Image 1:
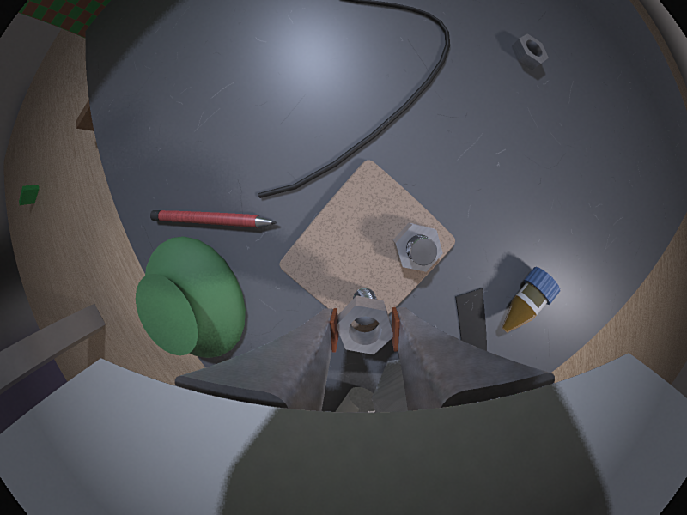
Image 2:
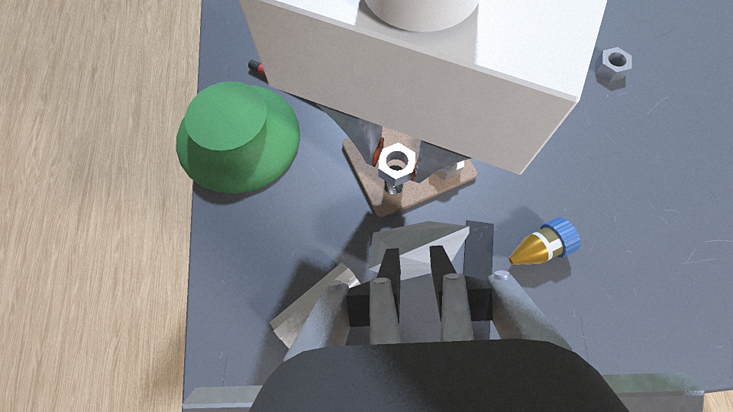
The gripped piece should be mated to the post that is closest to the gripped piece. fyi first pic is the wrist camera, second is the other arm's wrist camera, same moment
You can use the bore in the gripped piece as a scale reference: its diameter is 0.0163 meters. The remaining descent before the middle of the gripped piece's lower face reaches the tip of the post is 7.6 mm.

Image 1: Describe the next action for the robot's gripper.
It's lined up and straight, so push it straight on.

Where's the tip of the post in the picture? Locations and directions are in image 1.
[365, 313]

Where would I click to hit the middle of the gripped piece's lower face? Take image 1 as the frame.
[365, 319]

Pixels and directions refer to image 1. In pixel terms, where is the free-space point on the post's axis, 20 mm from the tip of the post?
[365, 330]

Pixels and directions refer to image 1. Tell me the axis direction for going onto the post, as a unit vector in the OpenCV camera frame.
[0.08, -0.21, 0.98]

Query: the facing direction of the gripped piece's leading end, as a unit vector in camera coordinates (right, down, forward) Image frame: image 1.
[0.07, -0.20, 0.98]

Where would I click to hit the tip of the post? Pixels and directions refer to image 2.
[395, 173]

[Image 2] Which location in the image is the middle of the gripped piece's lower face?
[395, 169]

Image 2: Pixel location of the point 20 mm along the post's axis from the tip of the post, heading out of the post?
[396, 161]

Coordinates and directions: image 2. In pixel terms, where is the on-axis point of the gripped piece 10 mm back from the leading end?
[396, 162]

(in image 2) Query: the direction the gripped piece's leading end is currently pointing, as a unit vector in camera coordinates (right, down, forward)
[0.01, 0.36, 0.93]

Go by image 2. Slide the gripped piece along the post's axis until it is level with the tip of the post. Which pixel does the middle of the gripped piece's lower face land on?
[395, 173]

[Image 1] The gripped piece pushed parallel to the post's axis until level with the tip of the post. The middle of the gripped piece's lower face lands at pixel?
[365, 313]
